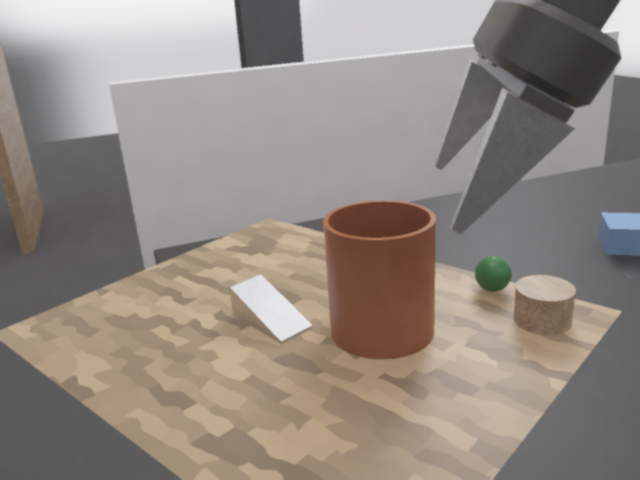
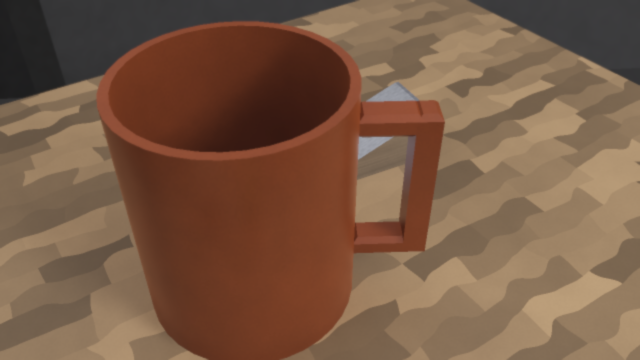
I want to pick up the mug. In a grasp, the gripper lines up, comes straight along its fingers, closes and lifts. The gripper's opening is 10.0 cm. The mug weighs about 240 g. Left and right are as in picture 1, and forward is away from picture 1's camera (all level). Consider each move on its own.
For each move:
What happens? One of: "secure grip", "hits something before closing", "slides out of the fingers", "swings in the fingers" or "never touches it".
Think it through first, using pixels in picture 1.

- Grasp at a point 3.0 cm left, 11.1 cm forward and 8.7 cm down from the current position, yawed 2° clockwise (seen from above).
Open fingertips: [370, 291] and [379, 235]
Their height above the table: 6.2 cm
Way in: clear.
The fingers overlap it by 4.0 cm from their tips.
Width at the pads: 8.2 cm
Once gripped, the pads press on it head-on.
Weight: about 240 g
Center of mass: [377, 281]
The pads can hold that.
Answer: secure grip

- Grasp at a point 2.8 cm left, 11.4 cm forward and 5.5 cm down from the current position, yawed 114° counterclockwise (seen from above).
Open fingertips: [311, 231] and [436, 209]
Their height above the table: 9.4 cm
Way in: clear.
The fingers overlap it by 0.3 cm from their tips.
Width at the pads: 8.0 cm
Once gripped, the pads press on it head-on.
Weight: about 240 g
Center of mass: [377, 281]
The pads can hold that.
Answer: secure grip

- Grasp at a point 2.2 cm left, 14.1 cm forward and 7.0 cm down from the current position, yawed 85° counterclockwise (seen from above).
Open fingertips: [319, 224] and [445, 225]
Their height above the table: 7.9 cm
Way in: clear.
The fingers overlap it by 2.0 cm from their tips.
Width at the pads: 5.7 cm
Once gripped, the pads press on it head-on.
Weight: about 240 g
Center of mass: [377, 281]
The pads can hold that.
Answer: secure grip

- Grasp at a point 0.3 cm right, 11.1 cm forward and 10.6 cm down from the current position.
Open fingertips: [422, 313] and [416, 254]
Their height above the table: 4.3 cm
Way in: clear.
The fingers overlap it by 2.8 cm from their tips.
They meet a corner or a slope.
That's too steep for friction to hold.
Answer: slides out of the fingers

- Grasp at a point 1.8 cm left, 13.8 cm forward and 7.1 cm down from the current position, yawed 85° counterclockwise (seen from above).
Open fingertips: [325, 226] and [451, 228]
Their height above the table: 7.8 cm
Way in: clear.
The fingers overlap it by 2.1 cm from their tips.
Width at the pads: 6.3 cm
Once gripped, the pads press on it head-on.
Weight: about 240 g
Center of mass: [377, 281]
The pads can hold that.
Answer: secure grip
